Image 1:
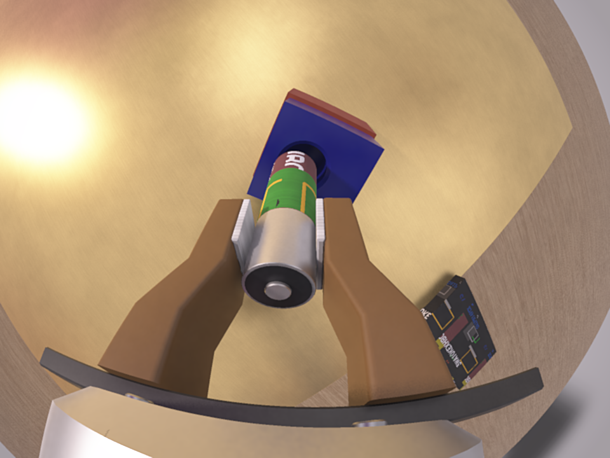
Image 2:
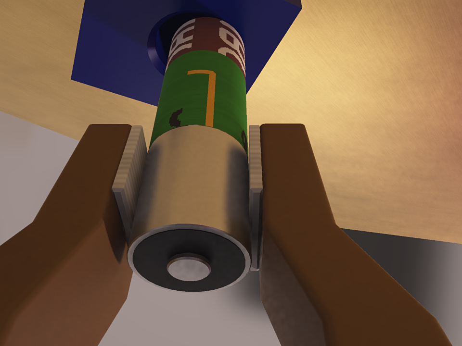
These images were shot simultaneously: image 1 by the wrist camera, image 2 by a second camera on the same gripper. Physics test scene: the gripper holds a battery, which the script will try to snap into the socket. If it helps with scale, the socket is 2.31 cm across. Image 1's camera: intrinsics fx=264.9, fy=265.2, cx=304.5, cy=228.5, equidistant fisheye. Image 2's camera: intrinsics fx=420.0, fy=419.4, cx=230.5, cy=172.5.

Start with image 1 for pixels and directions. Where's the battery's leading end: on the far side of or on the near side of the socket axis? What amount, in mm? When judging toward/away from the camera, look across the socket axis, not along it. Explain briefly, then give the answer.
Image 1: leading end at [294, 170], socket at [303, 167]
Image 2: leading end at [207, 51], socket at [194, 52]
Let g be the gap along the axis, d the offset away from image 1's camera, and s the offset to the right in image 1
s ≈ -3.8 mm
In image 1 it looks 2.1 mm out along the axis: 0.31 g + 0.95 d + 0.05 s = 2.1
In image 2 it looks -0.6 mm out along the axis: 0.62 g - 0.79 d + 0.02 s = -0.6
Solving: g = 1.6 mm, d = 1.9 mm
Answer: Far side, 1.9 mm
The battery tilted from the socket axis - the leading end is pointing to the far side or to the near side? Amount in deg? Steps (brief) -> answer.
Leading end at [294, 170]
50 mm back along its center line: [284, 240]
If it were straight, that would be at [285, 222]
The difference has a component of 19.4 px to the far side
At about 2.64 px/mm, that's 19.4 / 2.64 = 7.3 mm
Its tail end leans asin(7.3 / 50) = 8° that way, so its leading end points to the near side
Answer: Near side, 8°
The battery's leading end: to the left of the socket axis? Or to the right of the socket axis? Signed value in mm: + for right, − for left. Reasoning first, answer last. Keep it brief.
Leading end at [294, 170], socket at [303, 167]
Gap along the axis ≈ 1.5 mm
Pushed straight in, it lands at [294, 169]
Its miss has a component of 7.9 px left
Scale that way ≈ 2.05 px/mm
Offset = 7.9 / 2.05 = 3.9 mm
Answer: -3.9
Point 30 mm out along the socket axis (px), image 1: [300, 191]
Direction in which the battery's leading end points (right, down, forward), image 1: [0.04, -0.64, 0.77]
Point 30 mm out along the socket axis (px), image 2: [185, 129]
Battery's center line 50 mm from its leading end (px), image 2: [196, 178]
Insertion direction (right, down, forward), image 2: [0.02, -0.81, 0.59]
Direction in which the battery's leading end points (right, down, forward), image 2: [0.01, -0.71, 0.70]
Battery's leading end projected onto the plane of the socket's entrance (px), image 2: [207, 48]
